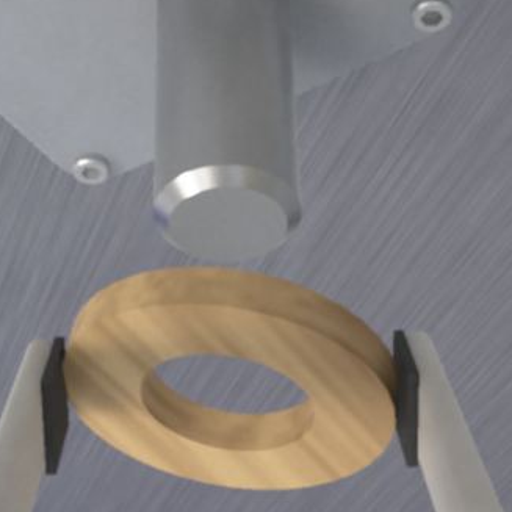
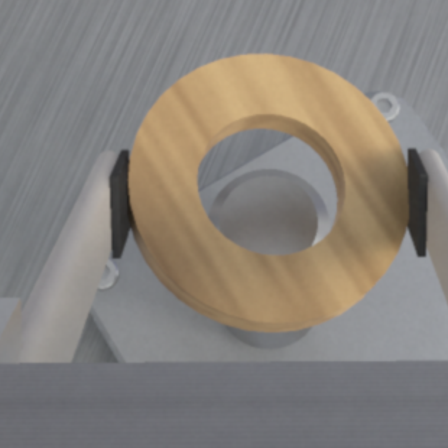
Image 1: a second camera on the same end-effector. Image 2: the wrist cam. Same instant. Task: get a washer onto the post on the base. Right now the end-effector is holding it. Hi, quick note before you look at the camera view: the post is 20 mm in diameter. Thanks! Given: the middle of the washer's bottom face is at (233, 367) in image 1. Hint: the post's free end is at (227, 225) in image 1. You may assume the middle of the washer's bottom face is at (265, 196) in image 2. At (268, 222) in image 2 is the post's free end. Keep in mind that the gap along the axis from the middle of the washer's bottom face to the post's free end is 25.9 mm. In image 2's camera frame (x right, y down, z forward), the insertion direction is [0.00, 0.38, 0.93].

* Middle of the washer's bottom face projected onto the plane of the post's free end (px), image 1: (230, 201)
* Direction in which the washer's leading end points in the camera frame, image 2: [-0.18, 0.37, 0.91]

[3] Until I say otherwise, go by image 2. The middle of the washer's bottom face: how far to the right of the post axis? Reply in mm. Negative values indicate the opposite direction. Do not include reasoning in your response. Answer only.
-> -0.4

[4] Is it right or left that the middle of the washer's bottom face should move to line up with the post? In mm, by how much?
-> Right, 0.4 mm
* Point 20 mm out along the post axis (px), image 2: (268, 178)
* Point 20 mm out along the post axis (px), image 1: (230, 349)

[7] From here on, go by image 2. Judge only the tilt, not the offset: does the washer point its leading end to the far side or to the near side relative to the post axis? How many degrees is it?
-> 0°

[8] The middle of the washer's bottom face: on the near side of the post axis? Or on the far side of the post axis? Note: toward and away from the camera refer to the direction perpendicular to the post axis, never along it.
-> Near side

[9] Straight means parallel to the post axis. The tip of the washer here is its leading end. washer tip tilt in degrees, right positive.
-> -10
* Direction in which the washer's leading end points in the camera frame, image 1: [0.16, -0.78, 0.60]
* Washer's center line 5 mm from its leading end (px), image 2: (271, 184)
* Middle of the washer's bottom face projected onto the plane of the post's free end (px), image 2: (266, 251)

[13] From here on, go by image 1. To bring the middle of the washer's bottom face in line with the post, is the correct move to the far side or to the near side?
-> Far side

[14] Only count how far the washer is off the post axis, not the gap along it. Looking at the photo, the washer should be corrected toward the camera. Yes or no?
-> No
